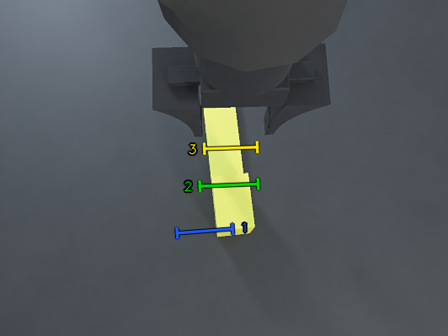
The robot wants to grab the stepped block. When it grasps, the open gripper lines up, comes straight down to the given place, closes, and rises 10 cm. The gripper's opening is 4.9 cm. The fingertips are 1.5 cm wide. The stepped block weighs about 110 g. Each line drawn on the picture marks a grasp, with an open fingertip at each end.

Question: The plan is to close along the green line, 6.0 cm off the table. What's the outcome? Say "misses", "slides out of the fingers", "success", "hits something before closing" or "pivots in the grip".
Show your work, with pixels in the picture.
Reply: Open fingertips: [199, 186] and [258, 183]
Way in: clear.
The fingers overlap it by 0.7 cm from their tips.
Width at the pads: 3.0 cm
Once gripped, the pads press on it head-on.
Weight: about 110 g
Center of mass: [229, 187], 0.3 cm horizontally from the middle of where it's gripped
The pads can hold that.
Answer: success
